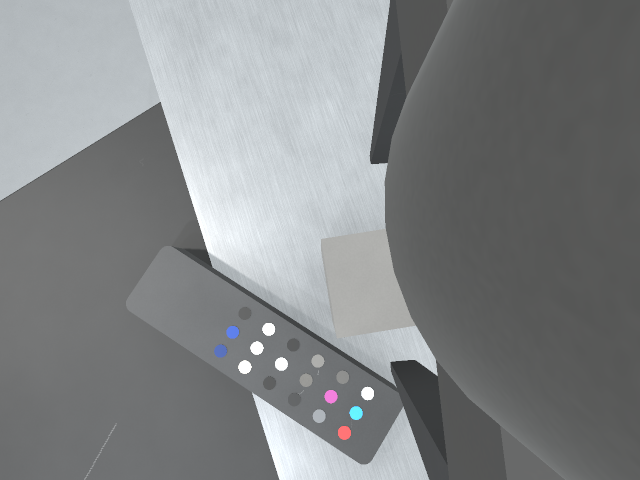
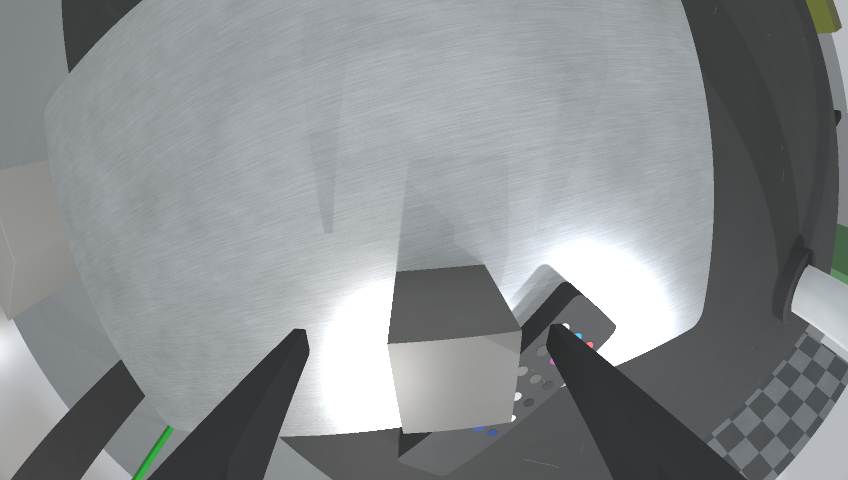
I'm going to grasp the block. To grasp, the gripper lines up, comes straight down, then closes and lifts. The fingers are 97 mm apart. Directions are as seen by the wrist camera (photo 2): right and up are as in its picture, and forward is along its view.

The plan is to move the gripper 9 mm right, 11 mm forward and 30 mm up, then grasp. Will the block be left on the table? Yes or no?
Yes

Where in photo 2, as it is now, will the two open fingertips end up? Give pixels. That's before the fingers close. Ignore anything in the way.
[333, 263] and [559, 260]
